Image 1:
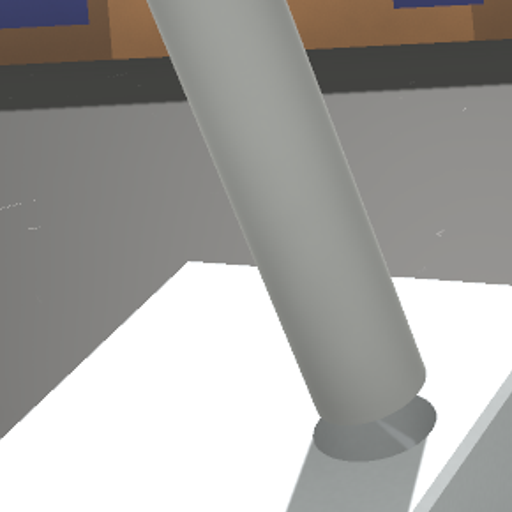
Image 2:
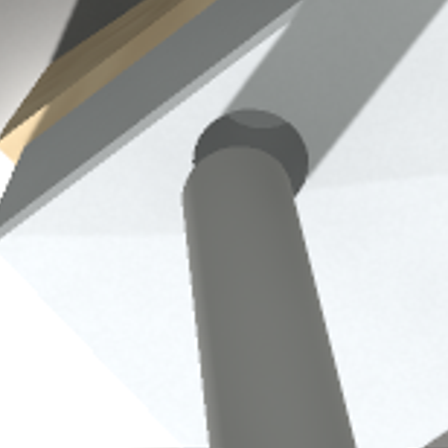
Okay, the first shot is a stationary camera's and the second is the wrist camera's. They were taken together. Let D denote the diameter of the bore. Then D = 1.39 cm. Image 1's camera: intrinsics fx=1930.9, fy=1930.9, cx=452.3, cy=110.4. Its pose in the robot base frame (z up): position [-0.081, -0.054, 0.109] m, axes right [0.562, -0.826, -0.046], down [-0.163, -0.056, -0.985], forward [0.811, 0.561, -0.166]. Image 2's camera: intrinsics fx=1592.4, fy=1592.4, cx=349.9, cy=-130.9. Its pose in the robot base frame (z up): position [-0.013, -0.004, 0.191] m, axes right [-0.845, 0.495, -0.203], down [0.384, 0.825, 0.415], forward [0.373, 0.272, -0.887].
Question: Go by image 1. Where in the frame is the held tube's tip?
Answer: (370, 388)
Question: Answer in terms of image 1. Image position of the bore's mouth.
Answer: (374, 425)
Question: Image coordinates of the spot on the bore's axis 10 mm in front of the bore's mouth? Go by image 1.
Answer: (359, 347)
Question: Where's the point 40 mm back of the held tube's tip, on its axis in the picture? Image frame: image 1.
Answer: (248, 80)
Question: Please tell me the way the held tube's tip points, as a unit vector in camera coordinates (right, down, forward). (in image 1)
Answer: [0.30, 0.85, 0.43]
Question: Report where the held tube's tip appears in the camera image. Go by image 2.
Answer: (237, 196)
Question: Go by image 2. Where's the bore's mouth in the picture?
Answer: (250, 162)
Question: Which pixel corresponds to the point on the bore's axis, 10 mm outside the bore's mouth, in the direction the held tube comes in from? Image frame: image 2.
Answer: (245, 201)
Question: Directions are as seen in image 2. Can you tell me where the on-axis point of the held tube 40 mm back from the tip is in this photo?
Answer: (273, 398)
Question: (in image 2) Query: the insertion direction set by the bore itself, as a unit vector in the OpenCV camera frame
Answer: [0.00, -0.27, 0.96]
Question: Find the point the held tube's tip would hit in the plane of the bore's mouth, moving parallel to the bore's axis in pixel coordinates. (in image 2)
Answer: (238, 186)
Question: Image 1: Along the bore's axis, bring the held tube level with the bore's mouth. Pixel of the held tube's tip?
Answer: (375, 408)
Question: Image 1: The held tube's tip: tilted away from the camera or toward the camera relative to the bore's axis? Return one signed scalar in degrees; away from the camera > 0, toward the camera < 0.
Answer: 2
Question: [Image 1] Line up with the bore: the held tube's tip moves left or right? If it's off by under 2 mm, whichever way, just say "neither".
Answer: neither
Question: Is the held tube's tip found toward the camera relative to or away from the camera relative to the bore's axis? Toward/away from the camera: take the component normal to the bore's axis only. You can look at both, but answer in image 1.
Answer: Away
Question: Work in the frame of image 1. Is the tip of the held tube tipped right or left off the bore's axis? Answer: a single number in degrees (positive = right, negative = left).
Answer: 9
